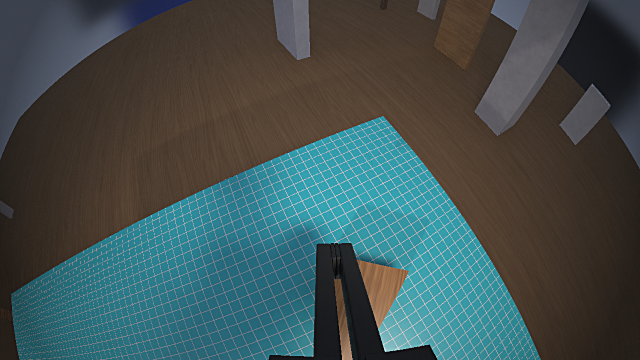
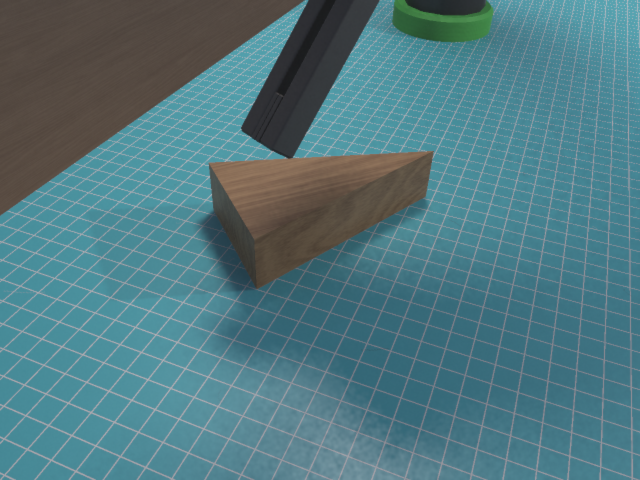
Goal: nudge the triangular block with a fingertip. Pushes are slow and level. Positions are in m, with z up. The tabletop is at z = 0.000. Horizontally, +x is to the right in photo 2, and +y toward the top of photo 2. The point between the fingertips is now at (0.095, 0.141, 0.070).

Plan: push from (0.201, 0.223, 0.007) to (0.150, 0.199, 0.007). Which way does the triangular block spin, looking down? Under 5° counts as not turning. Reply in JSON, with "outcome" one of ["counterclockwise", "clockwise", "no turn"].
{"outcome": "no turn"}
